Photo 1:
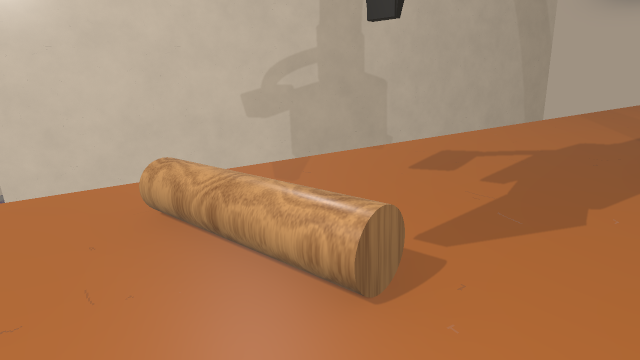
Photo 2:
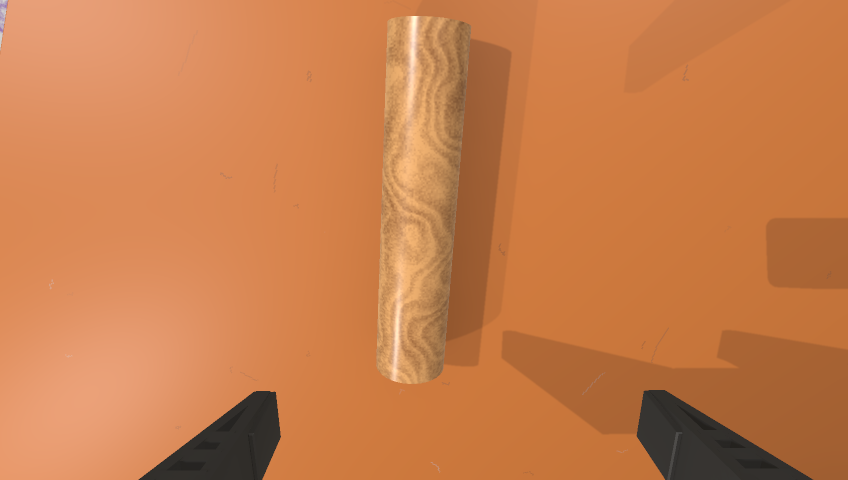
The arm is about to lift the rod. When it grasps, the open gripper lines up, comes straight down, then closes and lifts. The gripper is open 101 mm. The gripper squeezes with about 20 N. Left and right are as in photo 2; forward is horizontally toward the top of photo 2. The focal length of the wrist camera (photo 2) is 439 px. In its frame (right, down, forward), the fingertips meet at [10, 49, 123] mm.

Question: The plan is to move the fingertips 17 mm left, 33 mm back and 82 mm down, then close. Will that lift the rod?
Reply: Yes
